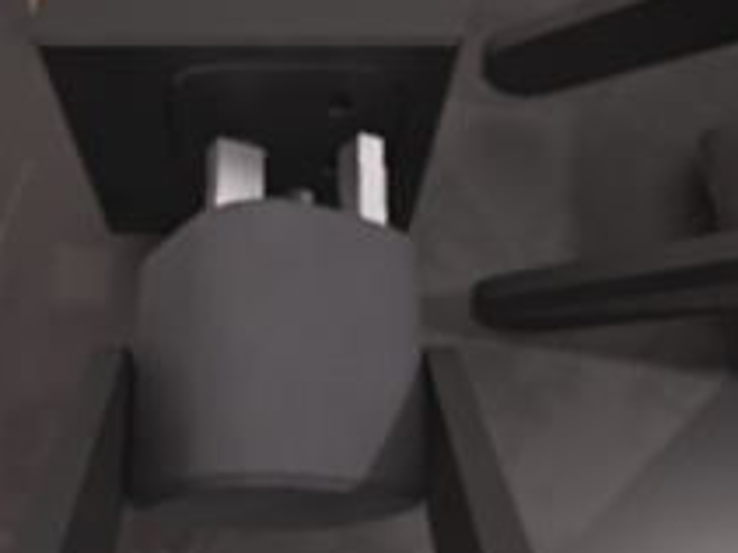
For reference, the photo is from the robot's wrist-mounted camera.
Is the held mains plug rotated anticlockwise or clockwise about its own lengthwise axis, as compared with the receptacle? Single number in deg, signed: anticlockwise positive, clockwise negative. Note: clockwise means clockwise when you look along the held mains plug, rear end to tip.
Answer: -29
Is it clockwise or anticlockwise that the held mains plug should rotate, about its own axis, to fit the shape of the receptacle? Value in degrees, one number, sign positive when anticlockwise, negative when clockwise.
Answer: 29
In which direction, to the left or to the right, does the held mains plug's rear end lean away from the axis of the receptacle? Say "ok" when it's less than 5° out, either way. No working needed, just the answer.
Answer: ok
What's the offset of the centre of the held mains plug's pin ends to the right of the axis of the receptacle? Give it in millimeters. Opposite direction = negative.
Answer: -1.6
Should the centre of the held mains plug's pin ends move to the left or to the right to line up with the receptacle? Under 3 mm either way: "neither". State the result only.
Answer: neither
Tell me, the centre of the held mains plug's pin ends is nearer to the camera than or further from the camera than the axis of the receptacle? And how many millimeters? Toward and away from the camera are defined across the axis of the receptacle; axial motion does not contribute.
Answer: 5.2 mm nearer
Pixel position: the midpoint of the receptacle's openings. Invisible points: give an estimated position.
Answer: (285, 137)
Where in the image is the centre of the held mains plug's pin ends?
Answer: (276, 157)
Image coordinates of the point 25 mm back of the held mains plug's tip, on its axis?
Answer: (275, 297)
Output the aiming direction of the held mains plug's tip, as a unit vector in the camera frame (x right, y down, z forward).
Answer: [0.00, -0.92, 0.39]
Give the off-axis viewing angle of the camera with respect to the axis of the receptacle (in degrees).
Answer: 60
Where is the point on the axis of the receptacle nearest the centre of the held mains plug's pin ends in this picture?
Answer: (285, 172)
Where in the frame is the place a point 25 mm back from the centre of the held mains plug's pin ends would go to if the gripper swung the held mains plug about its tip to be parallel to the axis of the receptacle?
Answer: (275, 297)
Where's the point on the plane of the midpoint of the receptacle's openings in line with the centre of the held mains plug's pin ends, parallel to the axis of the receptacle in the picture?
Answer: (276, 122)
